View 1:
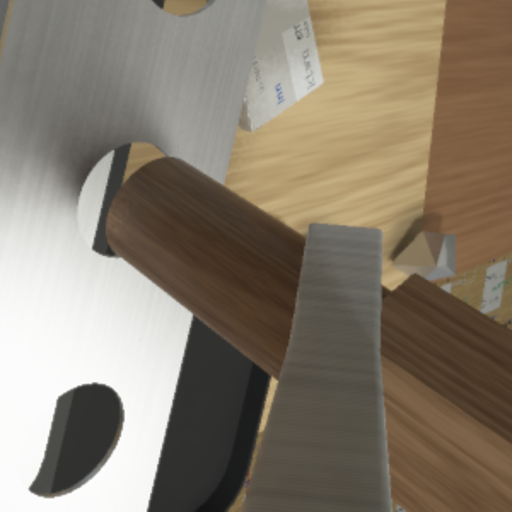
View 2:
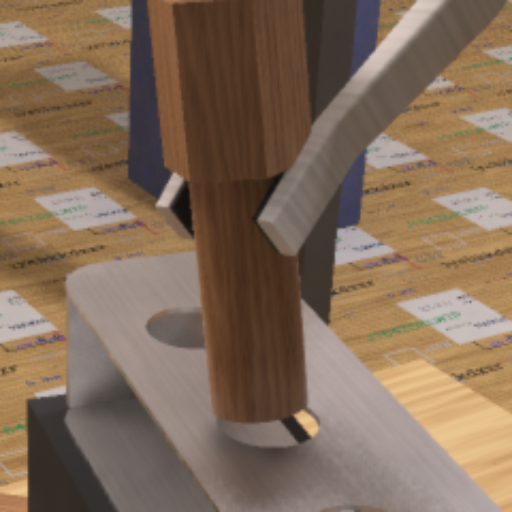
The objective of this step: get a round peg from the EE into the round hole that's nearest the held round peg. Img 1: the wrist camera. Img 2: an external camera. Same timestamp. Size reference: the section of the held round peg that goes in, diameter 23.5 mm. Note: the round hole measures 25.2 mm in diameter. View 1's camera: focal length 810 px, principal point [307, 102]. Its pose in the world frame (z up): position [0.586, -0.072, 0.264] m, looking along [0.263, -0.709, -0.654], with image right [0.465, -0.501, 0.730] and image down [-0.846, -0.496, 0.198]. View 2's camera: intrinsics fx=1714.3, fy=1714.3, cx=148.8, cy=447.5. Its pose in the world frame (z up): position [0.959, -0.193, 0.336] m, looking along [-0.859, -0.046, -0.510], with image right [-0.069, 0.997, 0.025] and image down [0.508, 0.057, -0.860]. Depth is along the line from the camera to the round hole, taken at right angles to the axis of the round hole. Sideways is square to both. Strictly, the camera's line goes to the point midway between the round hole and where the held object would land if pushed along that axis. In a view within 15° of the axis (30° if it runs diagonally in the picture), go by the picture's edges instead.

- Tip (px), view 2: [260, 404]

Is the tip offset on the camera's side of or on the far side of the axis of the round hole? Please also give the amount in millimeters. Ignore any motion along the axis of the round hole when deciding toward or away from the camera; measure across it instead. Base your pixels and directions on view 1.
Far side, 2.3 mm
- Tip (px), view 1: [153, 208]
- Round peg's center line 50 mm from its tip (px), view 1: [333, 334]
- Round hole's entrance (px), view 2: [267, 420]
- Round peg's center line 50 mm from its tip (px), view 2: [242, 203]
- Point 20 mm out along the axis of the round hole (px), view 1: [190, 228]

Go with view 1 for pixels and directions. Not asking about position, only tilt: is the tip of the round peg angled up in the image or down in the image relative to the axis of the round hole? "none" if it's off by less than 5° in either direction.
Up

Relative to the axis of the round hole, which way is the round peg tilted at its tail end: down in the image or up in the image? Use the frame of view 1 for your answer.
Down
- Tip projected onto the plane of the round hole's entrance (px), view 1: [139, 201]
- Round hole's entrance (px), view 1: [130, 200]
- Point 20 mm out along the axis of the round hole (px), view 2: [273, 347]

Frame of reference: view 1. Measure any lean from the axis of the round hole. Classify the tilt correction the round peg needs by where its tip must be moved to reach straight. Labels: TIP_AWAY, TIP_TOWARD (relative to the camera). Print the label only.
TIP_AWAY
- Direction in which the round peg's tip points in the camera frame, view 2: [0.11, 0.91, 0.39]
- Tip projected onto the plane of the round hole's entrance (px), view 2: [258, 421]

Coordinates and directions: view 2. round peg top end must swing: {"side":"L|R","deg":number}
{"side":"R","deg":8.2}

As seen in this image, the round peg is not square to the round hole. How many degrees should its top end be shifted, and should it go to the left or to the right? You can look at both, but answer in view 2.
8.2 degrees, to the right
